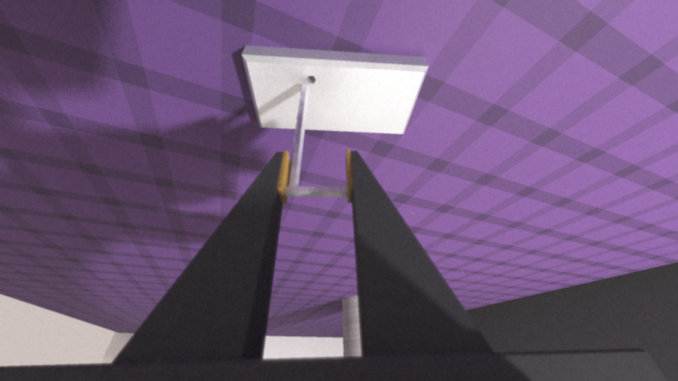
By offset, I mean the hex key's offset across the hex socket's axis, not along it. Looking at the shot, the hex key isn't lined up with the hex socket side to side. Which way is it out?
Left
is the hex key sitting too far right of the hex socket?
no
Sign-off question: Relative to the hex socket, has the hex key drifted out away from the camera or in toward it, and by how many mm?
Out away from the camera, 2.0 mm
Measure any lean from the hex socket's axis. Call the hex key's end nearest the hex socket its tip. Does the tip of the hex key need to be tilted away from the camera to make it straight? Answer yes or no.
yes
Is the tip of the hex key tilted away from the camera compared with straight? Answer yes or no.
no
